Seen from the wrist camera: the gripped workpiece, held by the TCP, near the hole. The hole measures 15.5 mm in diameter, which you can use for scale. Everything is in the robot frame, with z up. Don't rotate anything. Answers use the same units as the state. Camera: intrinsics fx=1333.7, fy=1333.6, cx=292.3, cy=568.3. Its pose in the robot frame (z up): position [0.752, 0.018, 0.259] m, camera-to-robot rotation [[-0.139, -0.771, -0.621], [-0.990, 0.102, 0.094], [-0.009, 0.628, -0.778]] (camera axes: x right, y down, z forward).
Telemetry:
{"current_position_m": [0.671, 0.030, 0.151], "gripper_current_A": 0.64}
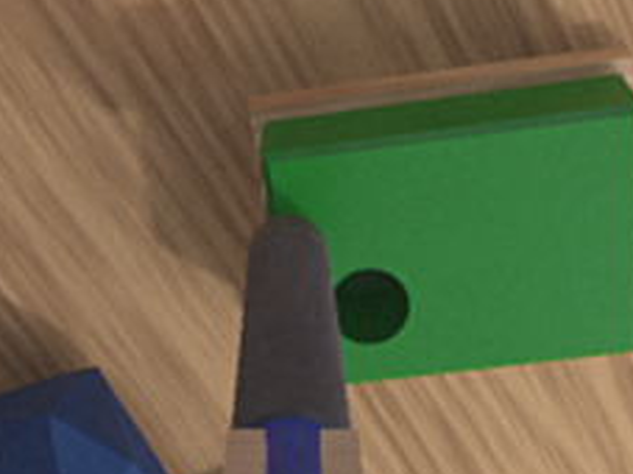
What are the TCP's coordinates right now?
[0.671, 0.030, 0.151]
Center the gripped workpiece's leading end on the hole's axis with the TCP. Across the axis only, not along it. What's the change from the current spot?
[-0.013, -0.014, 0.001]
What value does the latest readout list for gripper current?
0.64 A
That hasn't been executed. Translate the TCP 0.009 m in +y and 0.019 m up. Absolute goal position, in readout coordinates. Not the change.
[0.671, 0.039, 0.170]
